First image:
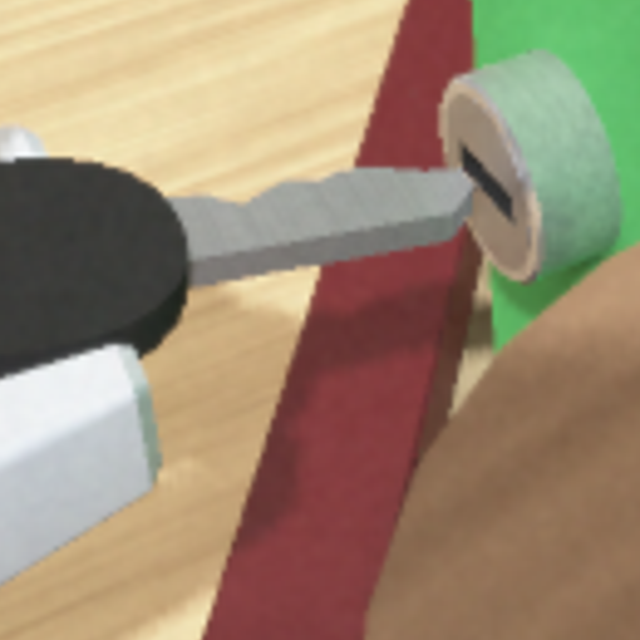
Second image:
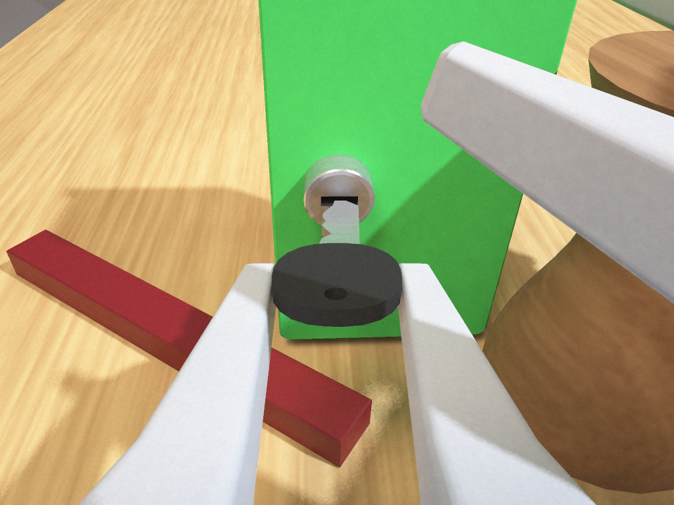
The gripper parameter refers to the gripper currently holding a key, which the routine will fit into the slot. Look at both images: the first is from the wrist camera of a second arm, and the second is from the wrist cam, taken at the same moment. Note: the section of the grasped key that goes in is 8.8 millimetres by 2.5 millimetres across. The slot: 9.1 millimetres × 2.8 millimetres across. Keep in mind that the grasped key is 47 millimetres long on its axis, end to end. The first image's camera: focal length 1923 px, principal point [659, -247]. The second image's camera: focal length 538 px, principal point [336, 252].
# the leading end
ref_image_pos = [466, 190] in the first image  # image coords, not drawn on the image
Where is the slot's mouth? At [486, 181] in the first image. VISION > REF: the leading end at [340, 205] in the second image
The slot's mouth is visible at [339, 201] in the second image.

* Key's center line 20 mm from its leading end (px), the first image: [220, 233]
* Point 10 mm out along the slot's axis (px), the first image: [373, 226]
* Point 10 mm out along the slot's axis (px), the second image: [342, 224]
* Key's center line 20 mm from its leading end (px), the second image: [338, 243]
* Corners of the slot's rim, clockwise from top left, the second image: [320, 196], [358, 195], [357, 205], [320, 206]
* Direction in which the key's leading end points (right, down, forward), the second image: [0.02, -0.48, 0.88]
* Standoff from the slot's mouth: 1.8 mm
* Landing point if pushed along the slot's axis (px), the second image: [339, 201]
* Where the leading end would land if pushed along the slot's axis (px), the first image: [487, 182]
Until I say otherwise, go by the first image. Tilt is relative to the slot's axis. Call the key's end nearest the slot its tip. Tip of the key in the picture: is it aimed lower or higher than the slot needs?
lower
